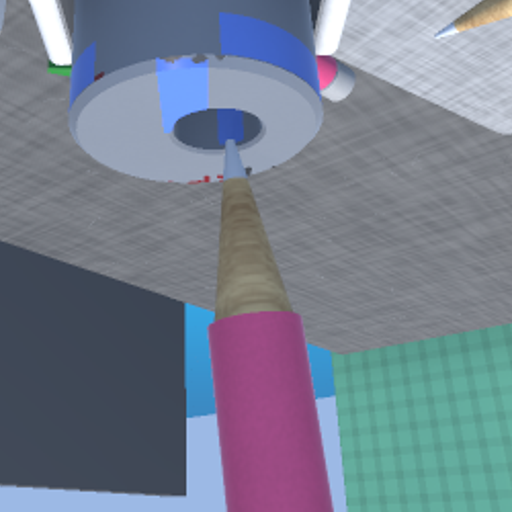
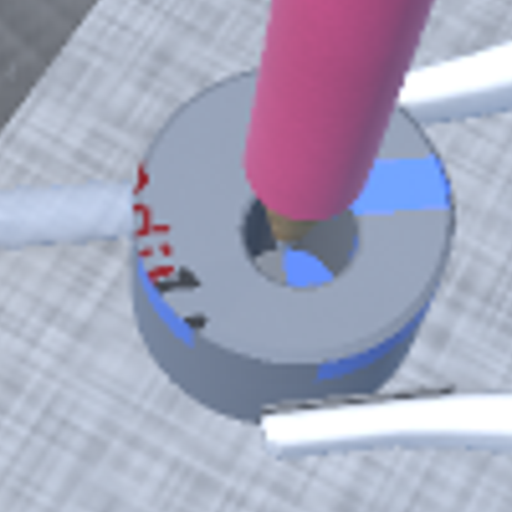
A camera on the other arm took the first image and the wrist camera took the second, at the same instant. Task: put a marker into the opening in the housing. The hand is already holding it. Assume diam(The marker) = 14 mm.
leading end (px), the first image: (230, 140)
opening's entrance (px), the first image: (217, 132)
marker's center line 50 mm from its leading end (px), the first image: (273, 466)
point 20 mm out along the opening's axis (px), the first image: (223, 249)
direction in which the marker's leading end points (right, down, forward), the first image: [-0.09, -0.90, 0.43]
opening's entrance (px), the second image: (302, 230)
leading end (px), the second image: (283, 247)
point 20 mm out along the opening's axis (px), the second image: (317, 164)
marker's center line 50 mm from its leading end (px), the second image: (326, 91)
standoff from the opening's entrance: 0 mm
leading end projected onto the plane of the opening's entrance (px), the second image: (283, 247)
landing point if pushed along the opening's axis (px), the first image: (229, 139)
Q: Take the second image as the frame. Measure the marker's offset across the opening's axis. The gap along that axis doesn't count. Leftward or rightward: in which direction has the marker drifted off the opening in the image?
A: Leftward
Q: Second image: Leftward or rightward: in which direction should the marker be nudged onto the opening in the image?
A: Rightward
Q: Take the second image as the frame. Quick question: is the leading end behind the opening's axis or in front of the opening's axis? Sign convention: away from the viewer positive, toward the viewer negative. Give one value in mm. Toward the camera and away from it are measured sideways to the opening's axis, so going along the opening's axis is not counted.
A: -3
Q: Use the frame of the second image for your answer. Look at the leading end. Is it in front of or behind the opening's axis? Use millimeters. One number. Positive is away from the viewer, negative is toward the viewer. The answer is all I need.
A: -3
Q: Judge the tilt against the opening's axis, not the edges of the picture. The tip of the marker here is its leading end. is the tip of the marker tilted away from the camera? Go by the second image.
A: yes
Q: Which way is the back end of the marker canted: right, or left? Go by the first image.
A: It's canted right.
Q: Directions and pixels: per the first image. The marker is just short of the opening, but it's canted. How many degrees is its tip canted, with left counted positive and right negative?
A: +4°
